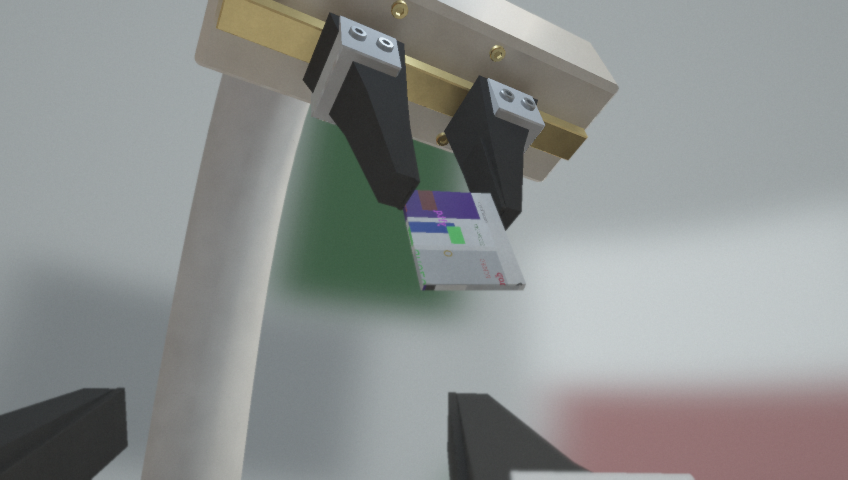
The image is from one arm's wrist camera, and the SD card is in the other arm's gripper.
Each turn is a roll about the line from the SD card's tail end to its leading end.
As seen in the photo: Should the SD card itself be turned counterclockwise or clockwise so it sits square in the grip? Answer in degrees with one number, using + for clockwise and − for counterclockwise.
15
